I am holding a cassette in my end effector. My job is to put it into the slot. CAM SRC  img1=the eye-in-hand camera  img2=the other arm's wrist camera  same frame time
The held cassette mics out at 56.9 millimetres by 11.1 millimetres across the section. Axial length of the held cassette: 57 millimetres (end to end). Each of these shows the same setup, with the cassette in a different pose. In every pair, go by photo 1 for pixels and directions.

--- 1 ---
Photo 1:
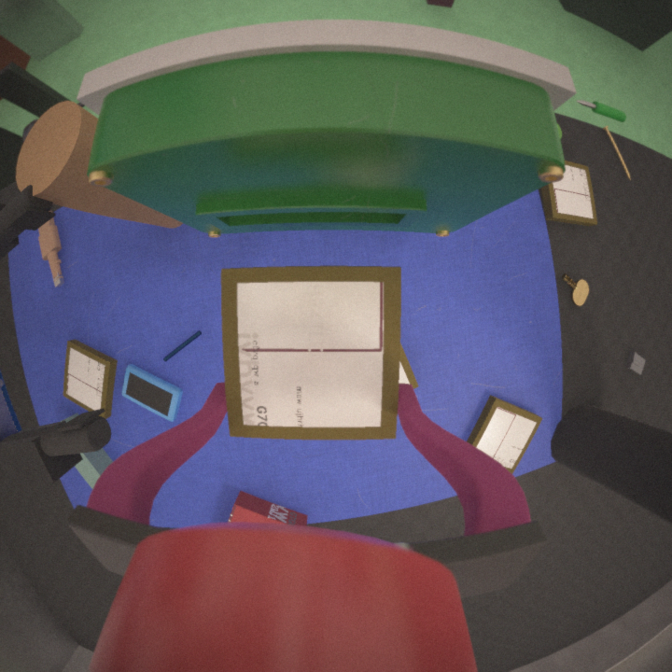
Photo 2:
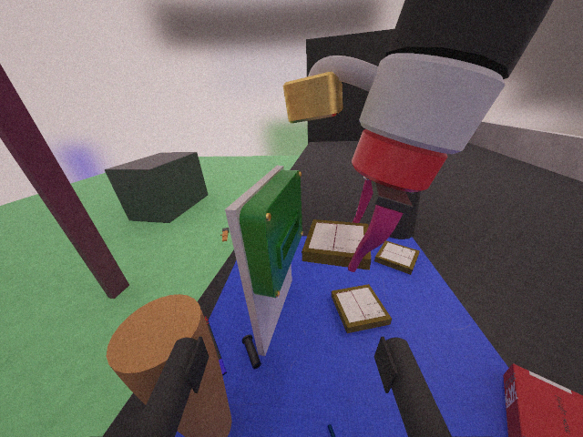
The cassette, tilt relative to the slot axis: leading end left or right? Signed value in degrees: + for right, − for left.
0.0

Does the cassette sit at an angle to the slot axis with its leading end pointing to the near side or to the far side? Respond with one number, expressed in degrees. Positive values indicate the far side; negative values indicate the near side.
0.0

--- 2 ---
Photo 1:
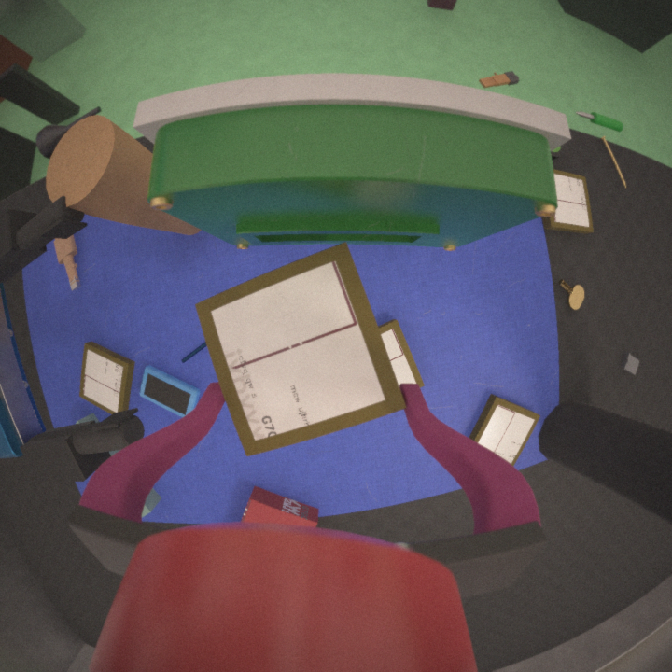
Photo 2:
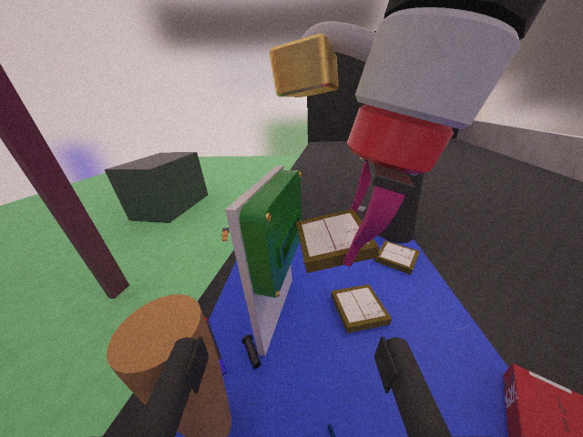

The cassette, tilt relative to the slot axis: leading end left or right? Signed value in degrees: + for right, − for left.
-18.6

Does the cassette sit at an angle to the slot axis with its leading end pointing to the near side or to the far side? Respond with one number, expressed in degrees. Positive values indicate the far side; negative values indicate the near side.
11.4

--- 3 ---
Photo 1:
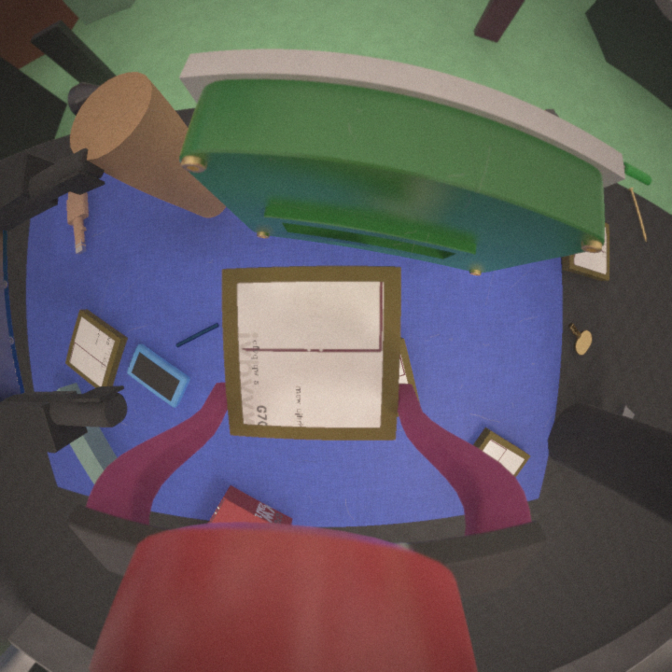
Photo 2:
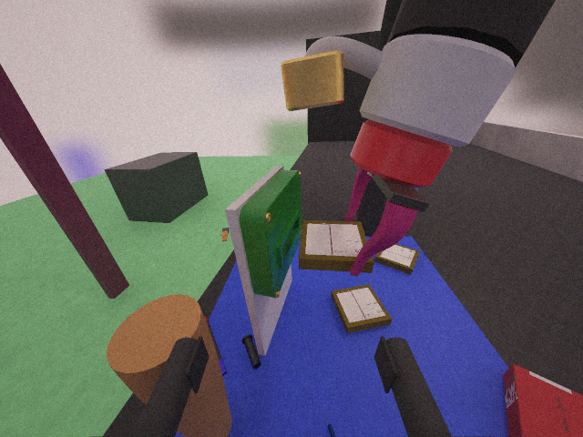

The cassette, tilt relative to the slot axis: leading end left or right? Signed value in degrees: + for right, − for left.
-9.1

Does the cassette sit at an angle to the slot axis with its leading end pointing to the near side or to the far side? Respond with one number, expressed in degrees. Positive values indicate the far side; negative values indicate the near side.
-1.9

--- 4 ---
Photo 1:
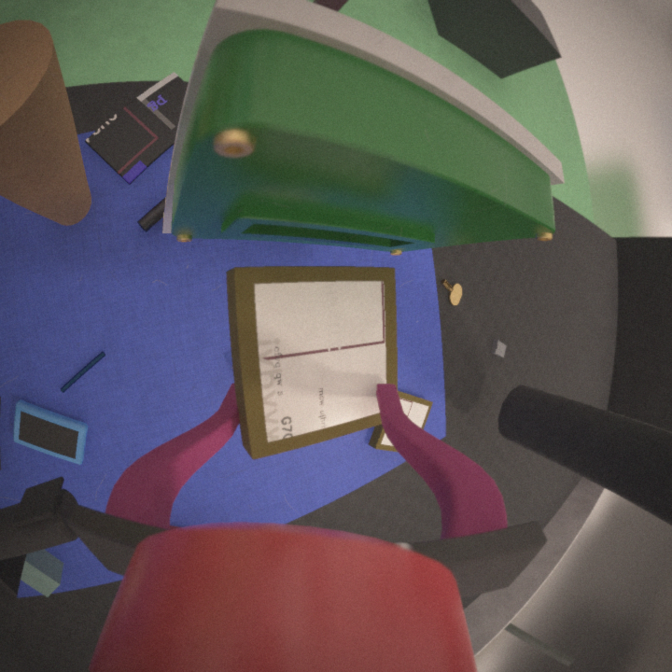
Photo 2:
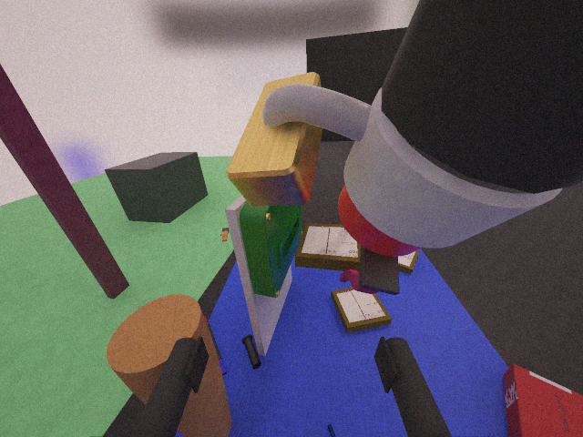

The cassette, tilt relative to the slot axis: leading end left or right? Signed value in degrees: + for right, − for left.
-2.5

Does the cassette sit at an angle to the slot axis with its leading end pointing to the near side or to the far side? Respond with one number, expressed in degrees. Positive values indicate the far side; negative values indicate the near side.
-0.3

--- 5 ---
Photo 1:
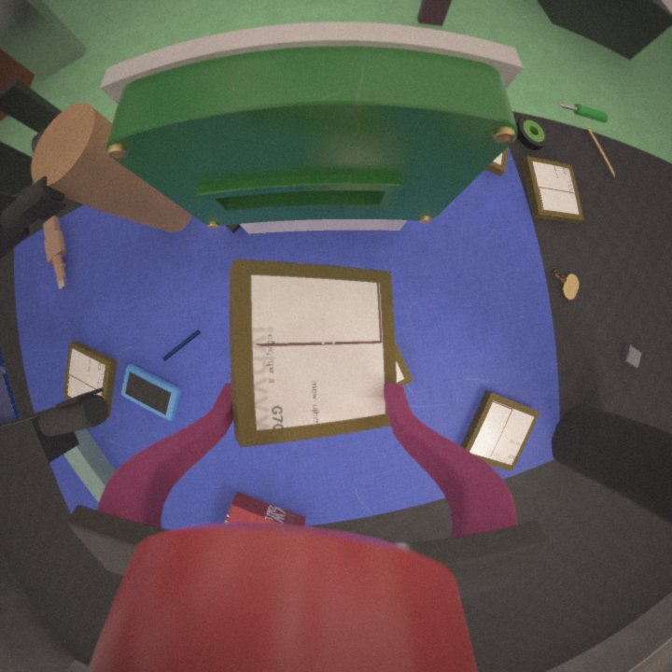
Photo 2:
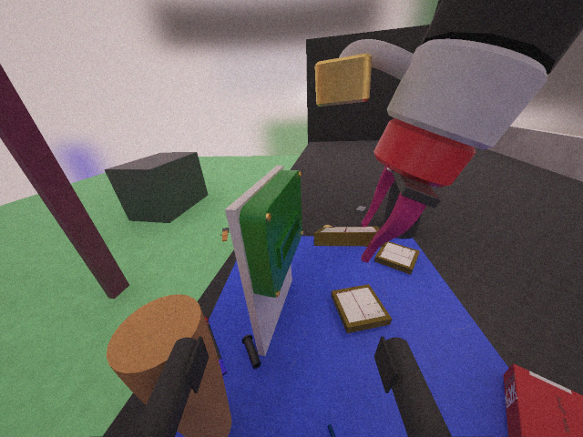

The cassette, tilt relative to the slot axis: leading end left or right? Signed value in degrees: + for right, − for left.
-0.9

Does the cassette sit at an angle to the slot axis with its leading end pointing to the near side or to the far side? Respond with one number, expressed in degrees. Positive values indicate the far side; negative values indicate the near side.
6.1

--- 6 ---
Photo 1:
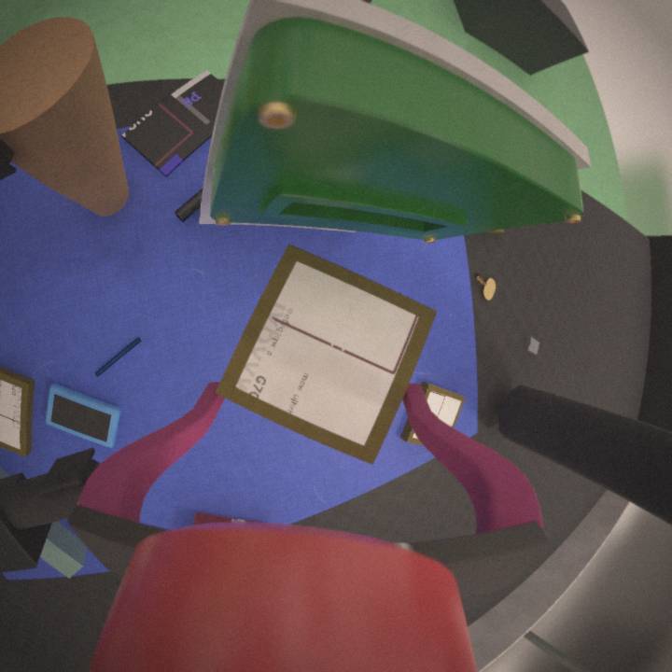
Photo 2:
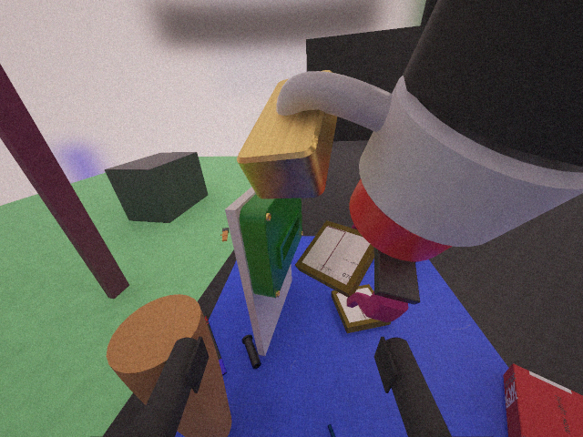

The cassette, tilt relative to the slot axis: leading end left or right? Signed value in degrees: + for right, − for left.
22.5

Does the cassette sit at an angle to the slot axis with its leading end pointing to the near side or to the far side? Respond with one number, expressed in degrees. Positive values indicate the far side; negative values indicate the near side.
19.0
